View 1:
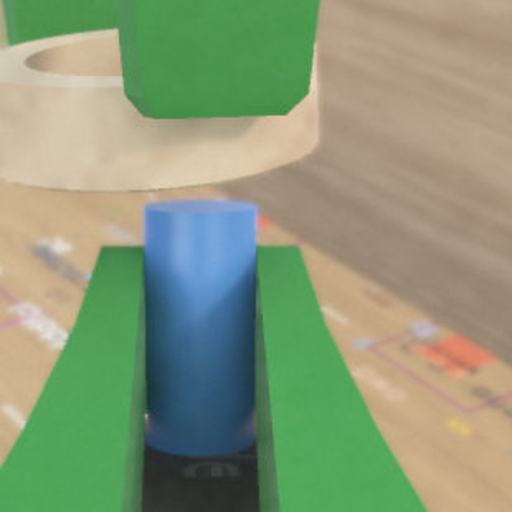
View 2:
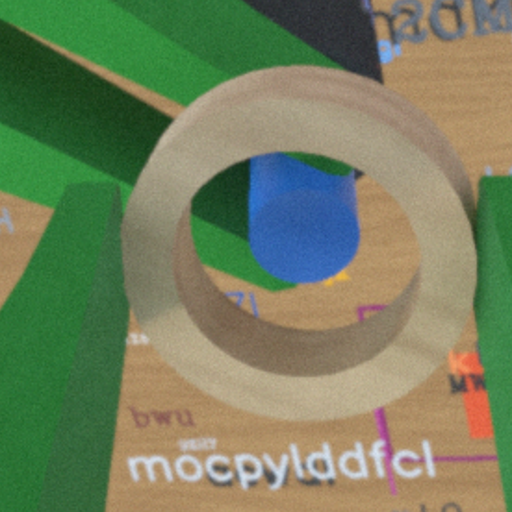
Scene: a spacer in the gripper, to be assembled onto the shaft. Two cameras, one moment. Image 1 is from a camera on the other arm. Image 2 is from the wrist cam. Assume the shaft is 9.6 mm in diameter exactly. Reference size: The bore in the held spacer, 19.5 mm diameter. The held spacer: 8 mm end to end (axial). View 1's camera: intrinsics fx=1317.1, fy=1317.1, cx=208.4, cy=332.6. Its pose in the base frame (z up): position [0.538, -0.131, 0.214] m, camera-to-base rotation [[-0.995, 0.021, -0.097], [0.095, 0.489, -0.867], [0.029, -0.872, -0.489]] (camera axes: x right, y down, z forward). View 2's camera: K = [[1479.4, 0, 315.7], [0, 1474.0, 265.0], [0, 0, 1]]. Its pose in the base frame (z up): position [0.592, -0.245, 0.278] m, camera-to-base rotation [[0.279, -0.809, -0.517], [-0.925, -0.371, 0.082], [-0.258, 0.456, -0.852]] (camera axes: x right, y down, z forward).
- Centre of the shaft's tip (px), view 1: [200, 206]
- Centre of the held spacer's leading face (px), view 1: [152, 148]
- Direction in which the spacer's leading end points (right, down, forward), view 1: [0.06, 0.93, 0.37]
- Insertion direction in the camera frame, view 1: [0.00, 0.98, 0.21]
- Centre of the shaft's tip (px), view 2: [304, 237]
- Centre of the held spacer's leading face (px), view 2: [307, 225]
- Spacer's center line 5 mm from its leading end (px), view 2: [300, 252]
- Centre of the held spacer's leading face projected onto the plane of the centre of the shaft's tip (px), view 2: [306, 195]
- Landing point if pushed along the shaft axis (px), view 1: [152, 208]
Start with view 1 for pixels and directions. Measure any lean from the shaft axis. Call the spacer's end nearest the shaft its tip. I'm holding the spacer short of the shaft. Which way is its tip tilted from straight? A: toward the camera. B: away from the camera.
B
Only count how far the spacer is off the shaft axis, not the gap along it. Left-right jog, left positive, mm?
-4.0 mm
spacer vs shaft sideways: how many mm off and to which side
4.0 mm, left
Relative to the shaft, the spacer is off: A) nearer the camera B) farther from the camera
A
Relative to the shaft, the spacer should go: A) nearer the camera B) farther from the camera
B
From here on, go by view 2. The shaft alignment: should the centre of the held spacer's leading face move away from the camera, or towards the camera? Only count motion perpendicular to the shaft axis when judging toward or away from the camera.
Away
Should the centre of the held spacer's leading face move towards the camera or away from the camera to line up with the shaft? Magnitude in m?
0.0042 m away
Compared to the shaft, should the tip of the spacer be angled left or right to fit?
Left.
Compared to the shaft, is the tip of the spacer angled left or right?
Right.
